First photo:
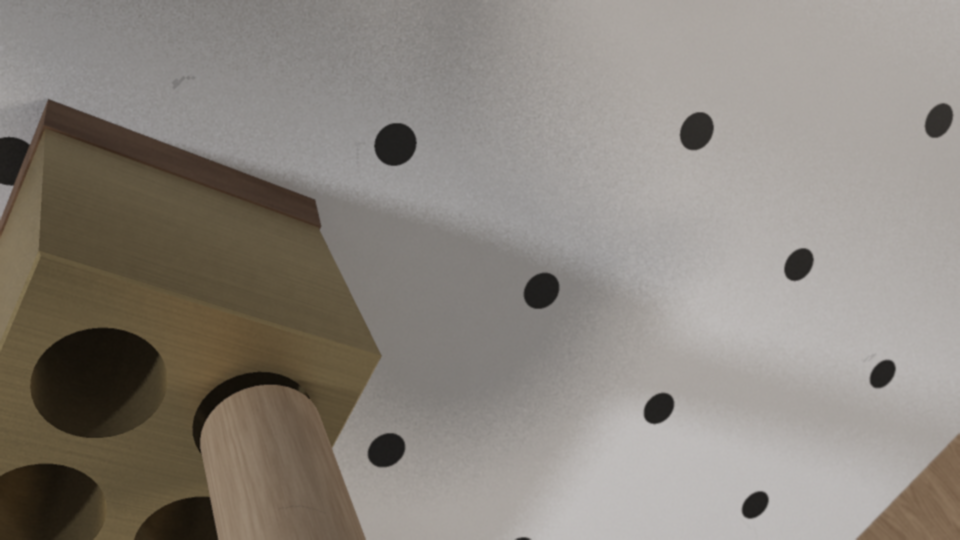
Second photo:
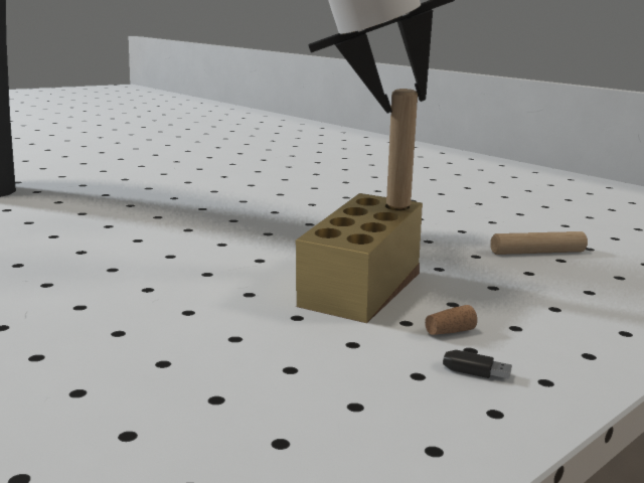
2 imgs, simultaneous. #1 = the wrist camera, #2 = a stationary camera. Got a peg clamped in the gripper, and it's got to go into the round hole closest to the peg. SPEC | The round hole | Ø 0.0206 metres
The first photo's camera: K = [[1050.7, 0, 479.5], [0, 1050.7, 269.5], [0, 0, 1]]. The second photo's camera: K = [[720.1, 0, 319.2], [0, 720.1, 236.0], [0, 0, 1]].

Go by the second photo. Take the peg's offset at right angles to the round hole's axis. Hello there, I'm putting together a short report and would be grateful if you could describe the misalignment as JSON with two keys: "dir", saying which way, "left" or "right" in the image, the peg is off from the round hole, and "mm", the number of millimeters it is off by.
{"dir": "right", "mm": 0.8}
